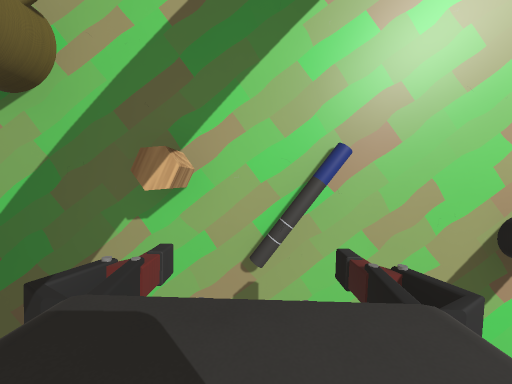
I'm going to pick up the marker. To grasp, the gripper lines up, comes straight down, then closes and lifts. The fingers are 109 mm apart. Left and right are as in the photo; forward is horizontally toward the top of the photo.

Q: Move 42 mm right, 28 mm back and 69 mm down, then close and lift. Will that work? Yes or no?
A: Yes

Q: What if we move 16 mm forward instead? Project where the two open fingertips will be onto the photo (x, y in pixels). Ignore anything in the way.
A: (173, 235) and (335, 240)

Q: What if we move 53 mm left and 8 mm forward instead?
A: (94, 247) and (256, 251)

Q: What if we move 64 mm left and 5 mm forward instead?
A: (78, 251) and (240, 255)

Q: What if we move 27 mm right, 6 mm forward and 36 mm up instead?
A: (199, 271) and (414, 277)

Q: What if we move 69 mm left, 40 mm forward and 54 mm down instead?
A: (118, 194) and (238, 197)

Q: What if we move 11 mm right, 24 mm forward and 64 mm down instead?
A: (210, 211) and (324, 214)

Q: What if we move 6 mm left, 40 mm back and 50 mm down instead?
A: (188, 283) and (308, 287)
